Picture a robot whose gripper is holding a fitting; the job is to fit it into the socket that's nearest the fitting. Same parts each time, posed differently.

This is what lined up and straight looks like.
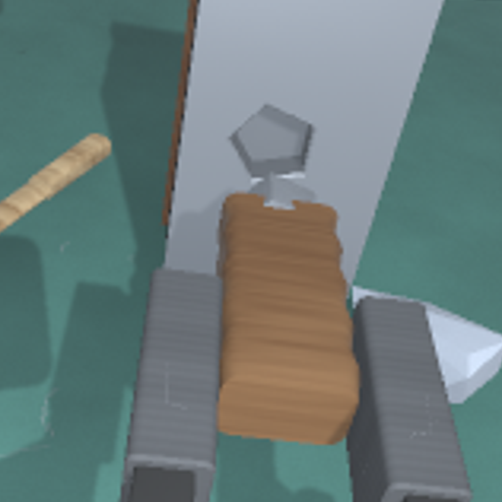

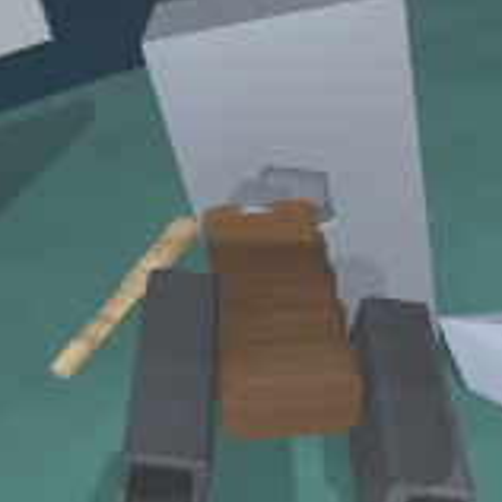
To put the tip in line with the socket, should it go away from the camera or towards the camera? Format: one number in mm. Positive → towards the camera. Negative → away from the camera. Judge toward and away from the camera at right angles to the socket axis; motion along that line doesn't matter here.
-1
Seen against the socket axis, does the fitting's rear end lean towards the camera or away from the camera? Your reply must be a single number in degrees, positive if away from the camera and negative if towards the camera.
-2.2

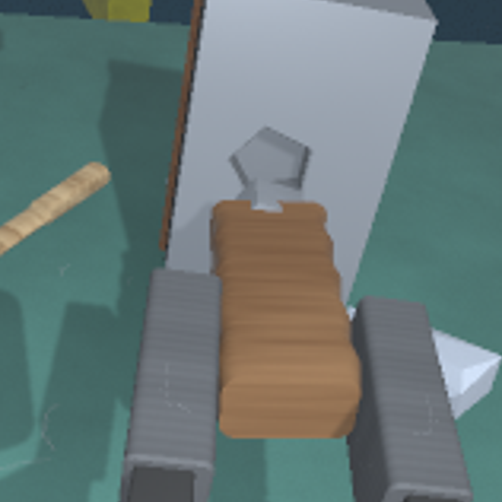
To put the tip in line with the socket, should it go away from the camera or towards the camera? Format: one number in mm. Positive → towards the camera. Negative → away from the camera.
-5
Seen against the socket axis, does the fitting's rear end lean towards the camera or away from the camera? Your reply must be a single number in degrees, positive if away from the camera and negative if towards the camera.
+1.9

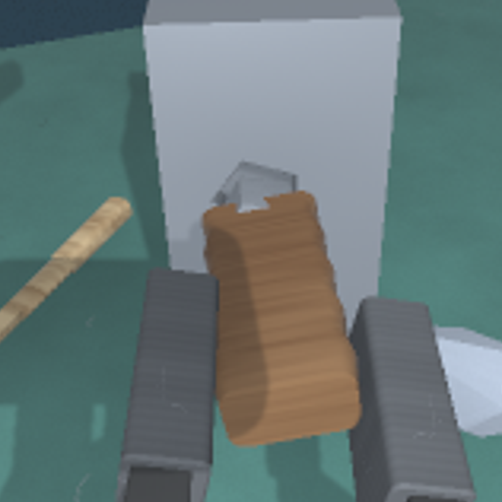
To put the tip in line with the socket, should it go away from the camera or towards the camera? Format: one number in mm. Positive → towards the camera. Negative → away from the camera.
-5
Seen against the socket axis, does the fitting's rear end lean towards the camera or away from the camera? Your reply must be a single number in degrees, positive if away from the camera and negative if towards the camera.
-0.1

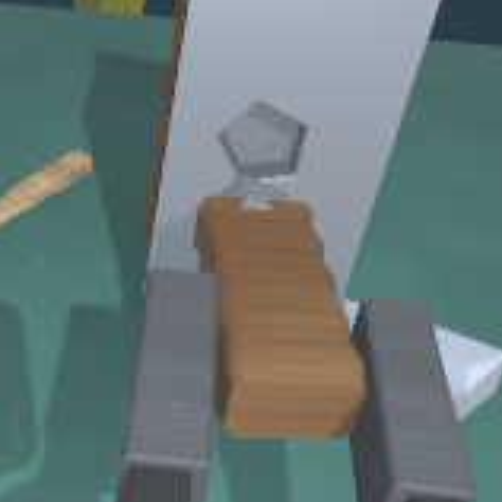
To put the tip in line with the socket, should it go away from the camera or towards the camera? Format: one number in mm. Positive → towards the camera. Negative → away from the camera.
+5
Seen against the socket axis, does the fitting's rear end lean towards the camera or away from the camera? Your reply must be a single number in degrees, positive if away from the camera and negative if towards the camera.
+3.9

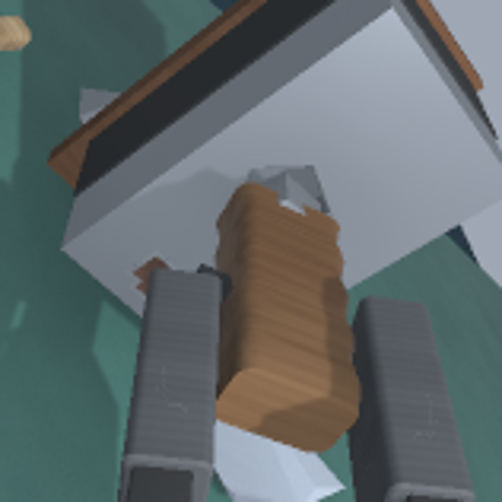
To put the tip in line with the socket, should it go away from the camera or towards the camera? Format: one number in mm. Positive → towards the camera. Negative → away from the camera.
-2
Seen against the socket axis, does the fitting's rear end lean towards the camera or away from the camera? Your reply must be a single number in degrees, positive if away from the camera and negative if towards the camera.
+0.3

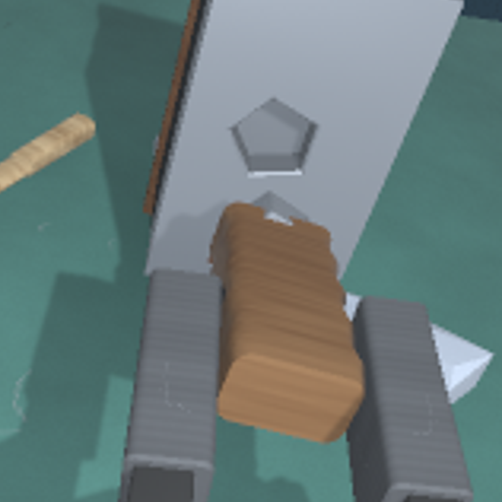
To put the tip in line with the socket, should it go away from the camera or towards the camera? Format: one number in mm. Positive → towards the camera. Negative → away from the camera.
+7
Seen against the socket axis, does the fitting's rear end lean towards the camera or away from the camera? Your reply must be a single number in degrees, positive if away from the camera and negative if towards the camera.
-7.2

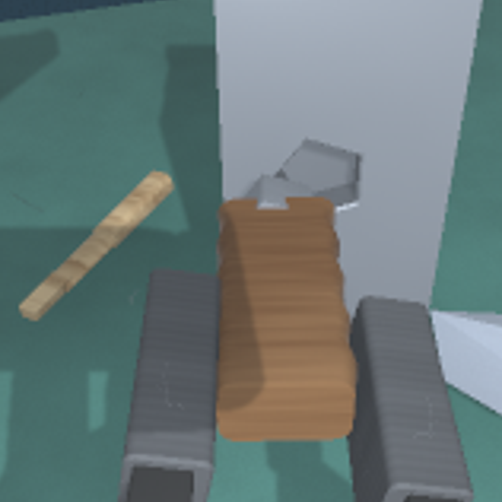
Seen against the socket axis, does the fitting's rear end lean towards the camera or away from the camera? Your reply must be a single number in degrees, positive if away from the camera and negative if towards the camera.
-1.5
